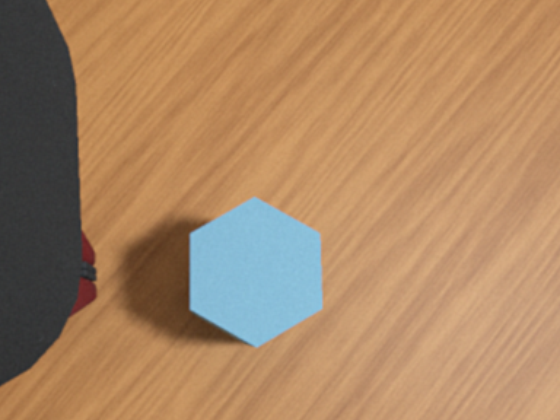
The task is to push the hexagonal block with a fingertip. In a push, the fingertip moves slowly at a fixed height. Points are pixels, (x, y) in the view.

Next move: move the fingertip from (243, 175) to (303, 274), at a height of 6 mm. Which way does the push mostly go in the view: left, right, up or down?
down

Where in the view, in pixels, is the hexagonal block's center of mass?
(249, 277)

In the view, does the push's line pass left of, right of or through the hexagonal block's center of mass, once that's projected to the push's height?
Right of it

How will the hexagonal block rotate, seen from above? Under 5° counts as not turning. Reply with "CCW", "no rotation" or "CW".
CW
